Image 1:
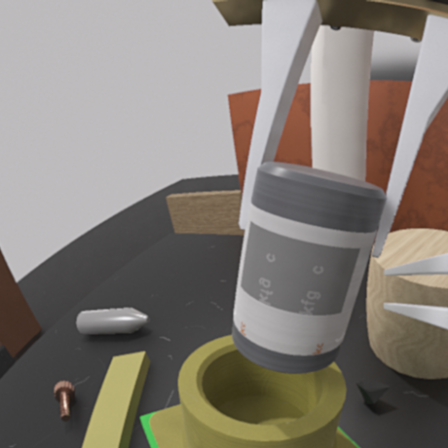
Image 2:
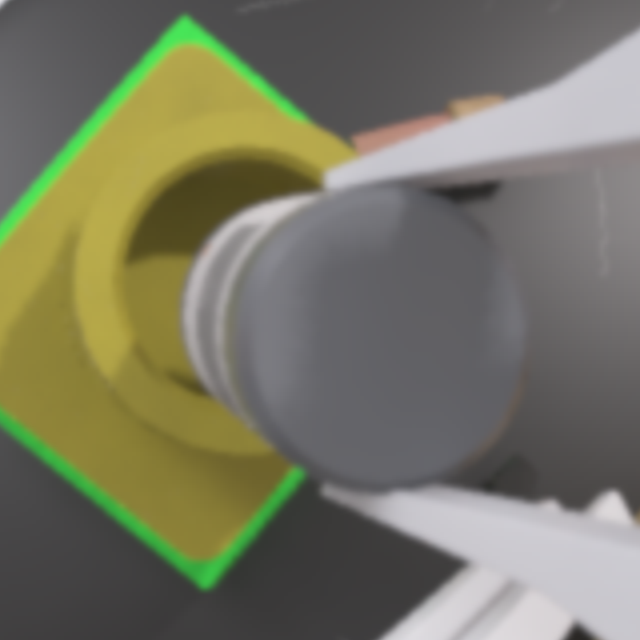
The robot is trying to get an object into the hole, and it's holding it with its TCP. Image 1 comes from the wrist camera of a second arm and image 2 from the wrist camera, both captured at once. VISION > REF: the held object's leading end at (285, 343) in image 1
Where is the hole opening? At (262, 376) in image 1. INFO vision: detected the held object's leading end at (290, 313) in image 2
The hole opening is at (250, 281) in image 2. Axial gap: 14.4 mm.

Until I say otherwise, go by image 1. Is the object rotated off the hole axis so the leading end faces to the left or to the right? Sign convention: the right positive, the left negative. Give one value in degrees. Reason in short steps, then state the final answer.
Leading end at (285, 343)
50 mm back along its center line: (315, 208)
If it were straight, that would be at (304, 206)
The difference has a component of 11.6 px to the right
At about 3.27 px/mm, that's 11.6 / 3.27 = 3.5 mm
Its rear end leans asin(3.5 / 50) = 4° that way, so its leading end points to the left
=> -4

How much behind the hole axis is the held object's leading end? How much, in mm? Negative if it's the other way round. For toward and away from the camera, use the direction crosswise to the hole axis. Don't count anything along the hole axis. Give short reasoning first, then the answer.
Leading end at (285, 343), hole at (262, 376)
Gap along the axis ≈ 14.4 mm
Pushed straight in, it lands at (281, 374)
Its miss has a component of 4.2 px away from the viewer
Scale that way ≈ 1.58 px/mm
Offset = 4.2 / 1.58 = 2.7 mm
=> 2.7

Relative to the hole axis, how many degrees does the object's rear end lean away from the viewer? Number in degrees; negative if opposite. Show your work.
Leading end at (285, 343)
50 mm back along its center line: (315, 208)
If it were straight, that would be at (304, 206)
The difference has a component of 0.5 px toward the viewer
At about 0.53 px/mm, that's 0.5 / 0.53 = 0.9 mm
Its rear end leans asin(0.9 / 50) = 1° that way, so its leading end points away from the viewer
=> -1
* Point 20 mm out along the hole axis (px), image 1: (266, 331)
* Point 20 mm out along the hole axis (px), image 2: (271, 276)
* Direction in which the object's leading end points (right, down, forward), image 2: [-0.11, -0.26, 0.96]
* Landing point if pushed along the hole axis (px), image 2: (274, 314)

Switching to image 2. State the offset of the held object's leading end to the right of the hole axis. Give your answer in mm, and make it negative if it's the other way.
4.6
